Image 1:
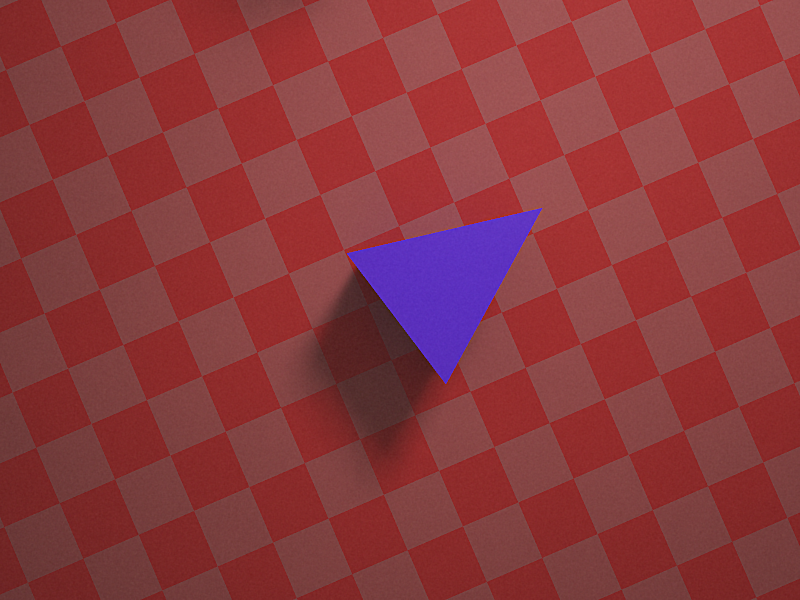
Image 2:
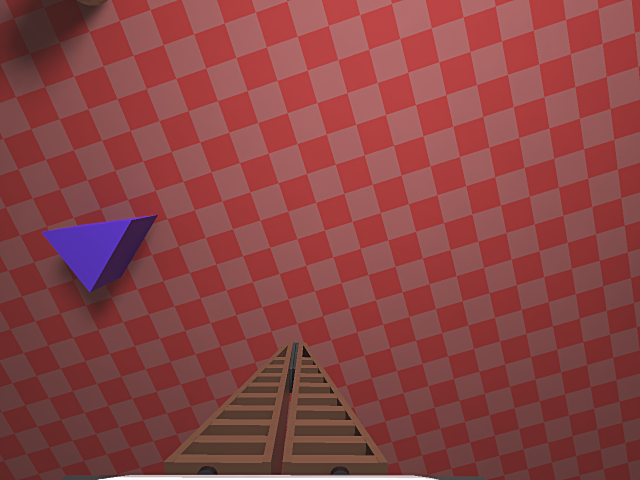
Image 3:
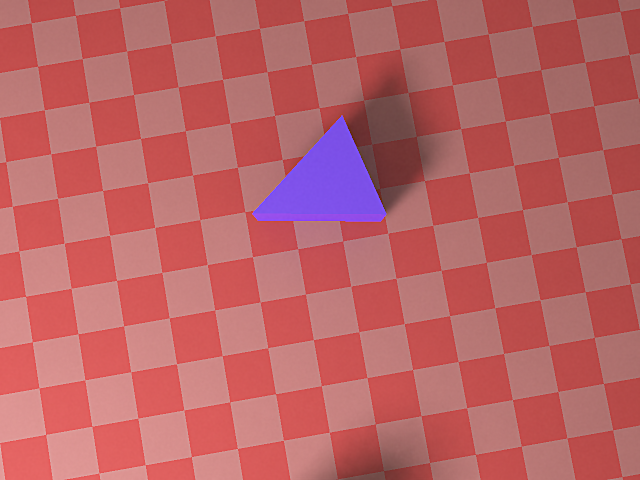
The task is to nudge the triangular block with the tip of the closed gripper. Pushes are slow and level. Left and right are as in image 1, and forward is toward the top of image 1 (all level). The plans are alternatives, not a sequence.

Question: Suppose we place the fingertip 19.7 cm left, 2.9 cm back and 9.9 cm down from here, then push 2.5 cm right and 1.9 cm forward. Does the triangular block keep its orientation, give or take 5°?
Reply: No

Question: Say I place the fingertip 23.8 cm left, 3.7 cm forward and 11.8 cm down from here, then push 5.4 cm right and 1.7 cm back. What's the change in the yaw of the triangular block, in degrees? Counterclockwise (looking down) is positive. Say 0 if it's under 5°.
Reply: 0
